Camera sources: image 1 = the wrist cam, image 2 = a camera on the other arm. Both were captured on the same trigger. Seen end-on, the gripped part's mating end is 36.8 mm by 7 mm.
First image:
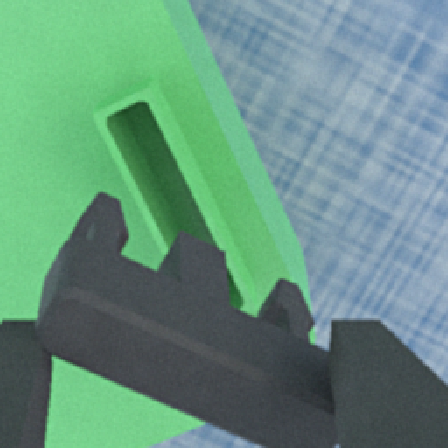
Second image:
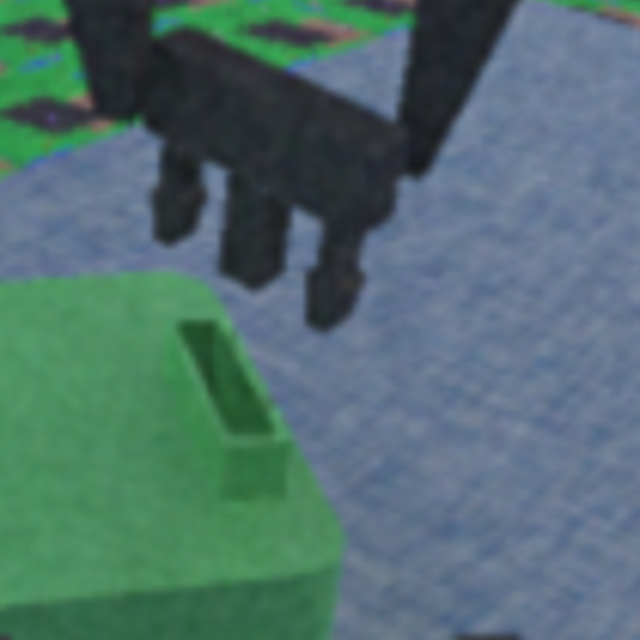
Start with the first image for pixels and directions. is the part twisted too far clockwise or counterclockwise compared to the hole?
counterclockwise
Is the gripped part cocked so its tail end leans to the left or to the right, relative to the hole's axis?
right
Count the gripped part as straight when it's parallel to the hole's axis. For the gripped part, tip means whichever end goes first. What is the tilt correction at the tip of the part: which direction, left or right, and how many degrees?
Right, 5°
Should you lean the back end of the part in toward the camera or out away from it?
toward
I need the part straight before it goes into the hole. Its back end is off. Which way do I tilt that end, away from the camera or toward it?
Toward the camera.
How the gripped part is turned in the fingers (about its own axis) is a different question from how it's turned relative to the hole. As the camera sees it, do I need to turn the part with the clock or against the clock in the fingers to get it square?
against
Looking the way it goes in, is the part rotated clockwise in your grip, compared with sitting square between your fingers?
Yes
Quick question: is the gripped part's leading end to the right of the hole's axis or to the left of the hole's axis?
right
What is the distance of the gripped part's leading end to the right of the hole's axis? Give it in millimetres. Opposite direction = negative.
3.2
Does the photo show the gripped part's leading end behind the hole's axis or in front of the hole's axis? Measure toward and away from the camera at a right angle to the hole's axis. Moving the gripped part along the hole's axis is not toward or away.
behind
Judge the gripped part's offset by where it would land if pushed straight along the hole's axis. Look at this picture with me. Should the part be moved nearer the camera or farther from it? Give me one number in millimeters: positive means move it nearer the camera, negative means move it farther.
+0.8 mm
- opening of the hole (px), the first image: [176, 214]
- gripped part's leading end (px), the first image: [191, 258]
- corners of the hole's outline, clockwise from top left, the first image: [102, 118], [145, 97], [246, 306], [205, 324]
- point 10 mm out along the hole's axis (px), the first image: [173, 232]
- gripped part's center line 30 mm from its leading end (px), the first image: [195, 368]
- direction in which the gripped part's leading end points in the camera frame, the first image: [0.00, -0.53, 0.85]
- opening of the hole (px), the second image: [223, 375]
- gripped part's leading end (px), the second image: [250, 276]
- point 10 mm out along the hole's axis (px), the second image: [227, 319]
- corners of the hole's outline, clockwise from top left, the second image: [173, 321], [217, 318], [279, 436], [230, 439]
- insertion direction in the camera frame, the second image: [-0.05, 0.75, 0.66]
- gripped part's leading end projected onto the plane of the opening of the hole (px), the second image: [241, 382]
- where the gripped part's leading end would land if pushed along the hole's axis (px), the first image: [196, 223]
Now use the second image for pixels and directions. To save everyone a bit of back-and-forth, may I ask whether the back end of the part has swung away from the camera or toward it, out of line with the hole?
Toward
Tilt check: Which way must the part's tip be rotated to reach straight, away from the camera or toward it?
The tip must be rotated 10° toward the camera.
